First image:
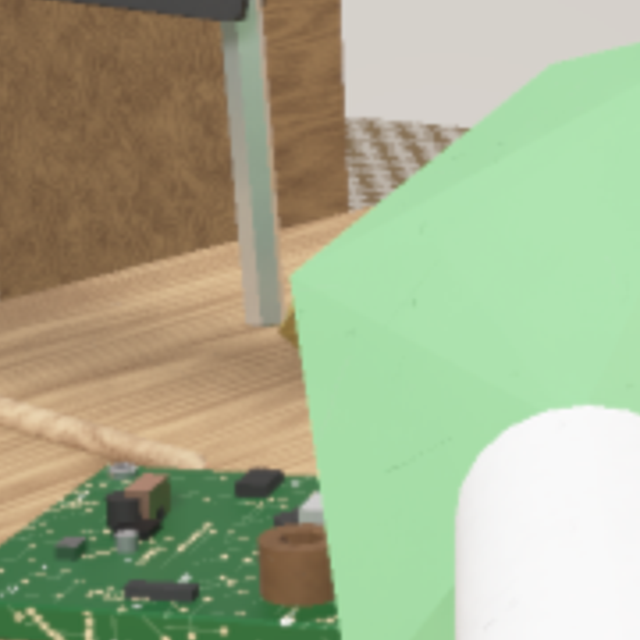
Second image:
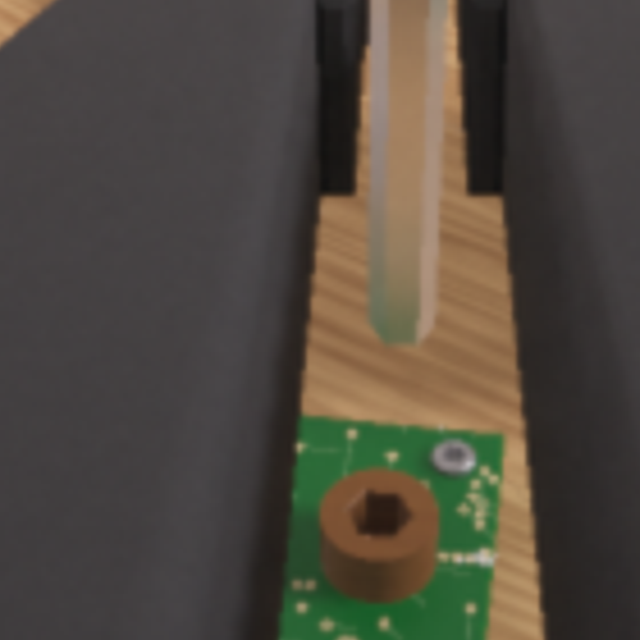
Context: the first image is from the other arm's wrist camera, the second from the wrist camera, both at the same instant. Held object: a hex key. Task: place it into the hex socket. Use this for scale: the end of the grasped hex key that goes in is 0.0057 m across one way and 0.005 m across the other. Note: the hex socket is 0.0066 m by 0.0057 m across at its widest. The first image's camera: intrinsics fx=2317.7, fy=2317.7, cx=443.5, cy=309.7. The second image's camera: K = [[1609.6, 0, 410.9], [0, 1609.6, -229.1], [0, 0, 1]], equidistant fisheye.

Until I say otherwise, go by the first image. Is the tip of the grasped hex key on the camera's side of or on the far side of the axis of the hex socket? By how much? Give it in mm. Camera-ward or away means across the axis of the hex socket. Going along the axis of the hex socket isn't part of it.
Camera's side, 1.0 mm
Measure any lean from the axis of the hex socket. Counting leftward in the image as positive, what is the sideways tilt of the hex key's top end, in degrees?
2°
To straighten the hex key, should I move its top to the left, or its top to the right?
Top to the right
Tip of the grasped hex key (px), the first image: (266, 323)
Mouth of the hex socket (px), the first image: (300, 537)
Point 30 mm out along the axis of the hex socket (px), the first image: (290, 327)
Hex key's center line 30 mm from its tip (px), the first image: (248, 102)
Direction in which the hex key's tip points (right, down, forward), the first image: [0.06, 0.97, 0.22]
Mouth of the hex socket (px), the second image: (379, 513)
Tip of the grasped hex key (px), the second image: (401, 326)
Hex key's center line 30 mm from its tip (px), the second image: (407, 58)
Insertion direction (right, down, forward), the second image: [-0.02, 0.90, 0.44]
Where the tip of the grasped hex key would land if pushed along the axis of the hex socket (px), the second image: (396, 536)
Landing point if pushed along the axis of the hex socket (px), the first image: (277, 541)
